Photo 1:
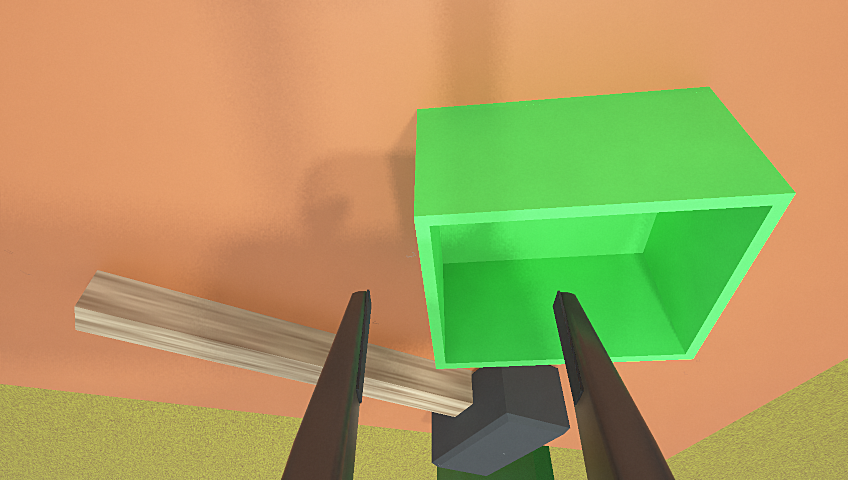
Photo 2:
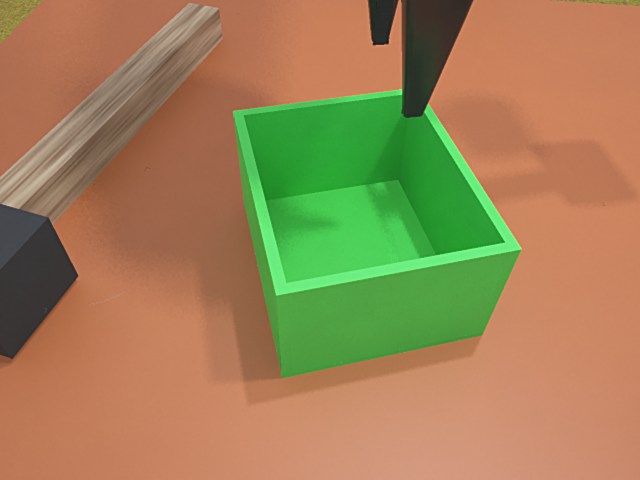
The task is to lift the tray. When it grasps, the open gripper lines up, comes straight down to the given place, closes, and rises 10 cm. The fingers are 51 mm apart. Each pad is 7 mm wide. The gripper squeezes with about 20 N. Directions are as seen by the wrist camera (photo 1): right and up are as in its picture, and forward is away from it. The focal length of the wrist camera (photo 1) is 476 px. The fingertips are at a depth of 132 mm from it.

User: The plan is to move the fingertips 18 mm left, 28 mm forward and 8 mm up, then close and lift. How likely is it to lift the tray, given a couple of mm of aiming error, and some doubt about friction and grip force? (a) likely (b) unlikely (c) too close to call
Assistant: a

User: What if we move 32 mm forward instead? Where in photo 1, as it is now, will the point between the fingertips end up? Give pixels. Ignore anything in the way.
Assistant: [455, 286]

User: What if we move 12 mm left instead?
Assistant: [418, 297]
